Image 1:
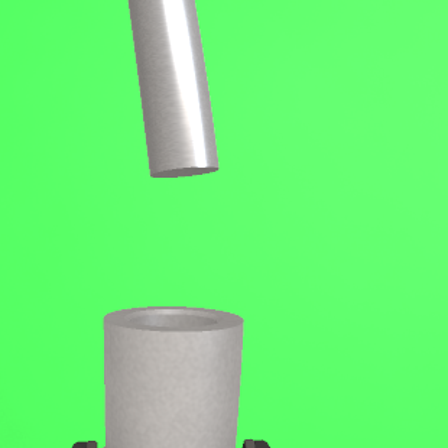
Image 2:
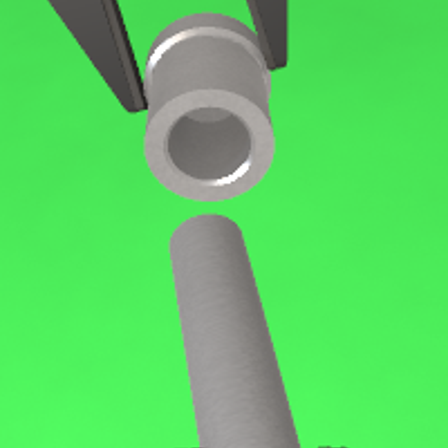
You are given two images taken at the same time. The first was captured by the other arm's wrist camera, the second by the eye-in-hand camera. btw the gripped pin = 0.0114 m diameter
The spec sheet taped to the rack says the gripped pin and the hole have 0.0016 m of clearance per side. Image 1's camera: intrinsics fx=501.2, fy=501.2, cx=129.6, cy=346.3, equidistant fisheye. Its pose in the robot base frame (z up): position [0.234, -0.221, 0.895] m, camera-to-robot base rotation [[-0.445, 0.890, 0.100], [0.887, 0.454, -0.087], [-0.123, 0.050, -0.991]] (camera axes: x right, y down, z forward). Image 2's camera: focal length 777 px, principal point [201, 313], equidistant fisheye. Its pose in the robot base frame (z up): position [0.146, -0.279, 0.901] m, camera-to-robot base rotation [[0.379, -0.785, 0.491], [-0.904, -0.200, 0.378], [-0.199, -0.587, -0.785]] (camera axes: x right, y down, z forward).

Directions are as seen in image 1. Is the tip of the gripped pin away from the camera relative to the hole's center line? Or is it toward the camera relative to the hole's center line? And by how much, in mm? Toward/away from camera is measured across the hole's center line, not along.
3 mm away

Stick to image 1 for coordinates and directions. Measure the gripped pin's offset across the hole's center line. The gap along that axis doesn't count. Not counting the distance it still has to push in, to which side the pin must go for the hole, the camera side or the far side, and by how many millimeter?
To the camera side, 3 mm.

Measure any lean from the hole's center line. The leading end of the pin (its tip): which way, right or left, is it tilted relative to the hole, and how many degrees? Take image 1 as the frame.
Right, 7°

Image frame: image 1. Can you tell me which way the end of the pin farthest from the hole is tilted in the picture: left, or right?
Left

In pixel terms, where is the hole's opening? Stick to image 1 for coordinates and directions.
[173, 317]

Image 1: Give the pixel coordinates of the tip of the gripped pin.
[184, 172]

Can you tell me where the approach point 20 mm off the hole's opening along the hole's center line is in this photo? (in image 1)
[175, 193]

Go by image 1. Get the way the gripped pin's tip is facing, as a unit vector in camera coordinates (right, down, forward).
[0.11, 0.97, 0.20]

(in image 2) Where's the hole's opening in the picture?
[209, 147]

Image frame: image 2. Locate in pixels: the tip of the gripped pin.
[206, 244]

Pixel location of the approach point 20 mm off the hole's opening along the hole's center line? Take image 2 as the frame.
[211, 212]

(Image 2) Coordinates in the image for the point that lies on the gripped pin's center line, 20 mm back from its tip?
[225, 334]

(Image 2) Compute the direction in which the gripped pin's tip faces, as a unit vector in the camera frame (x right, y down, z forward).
[-0.12, -0.66, 0.74]

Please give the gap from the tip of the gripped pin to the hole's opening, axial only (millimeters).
24

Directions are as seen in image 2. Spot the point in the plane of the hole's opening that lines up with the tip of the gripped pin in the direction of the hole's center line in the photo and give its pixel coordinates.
[204, 164]

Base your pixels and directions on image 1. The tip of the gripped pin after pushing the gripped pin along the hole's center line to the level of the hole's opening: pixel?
[183, 314]
